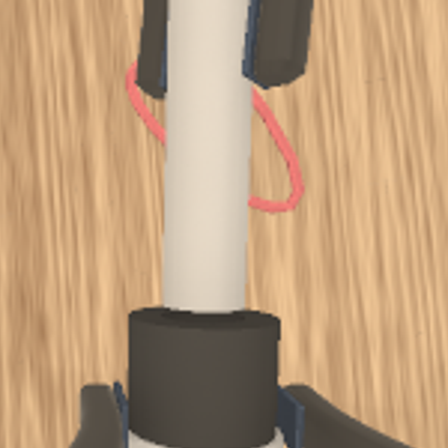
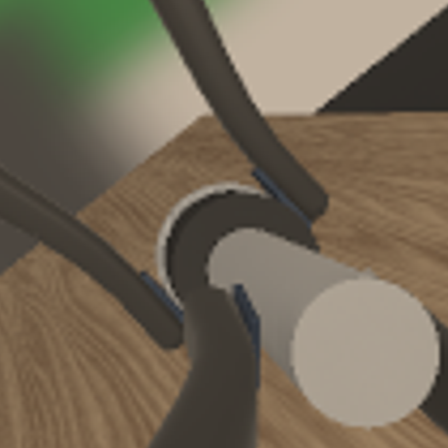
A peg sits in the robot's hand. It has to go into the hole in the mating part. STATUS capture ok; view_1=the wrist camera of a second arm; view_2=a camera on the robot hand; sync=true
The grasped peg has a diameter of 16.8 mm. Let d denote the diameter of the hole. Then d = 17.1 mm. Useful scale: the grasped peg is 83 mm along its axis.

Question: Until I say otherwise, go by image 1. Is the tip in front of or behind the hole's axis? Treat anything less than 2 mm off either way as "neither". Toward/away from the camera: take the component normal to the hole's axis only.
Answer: neither
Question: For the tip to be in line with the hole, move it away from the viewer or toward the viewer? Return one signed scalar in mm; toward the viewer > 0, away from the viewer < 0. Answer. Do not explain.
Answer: 0.0
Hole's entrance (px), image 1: [202, 316]
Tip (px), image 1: [202, 305]
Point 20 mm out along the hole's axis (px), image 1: [205, 220]
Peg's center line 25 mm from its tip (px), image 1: [206, 184]
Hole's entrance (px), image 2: [247, 269]
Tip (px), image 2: [249, 270]
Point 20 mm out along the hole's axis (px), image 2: [264, 281]
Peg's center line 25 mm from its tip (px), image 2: [272, 286]
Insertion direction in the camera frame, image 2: [0.01, 0.02, 1.00]
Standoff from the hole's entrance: 2.2 mm
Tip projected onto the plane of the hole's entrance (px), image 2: [247, 269]
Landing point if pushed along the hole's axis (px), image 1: [202, 316]
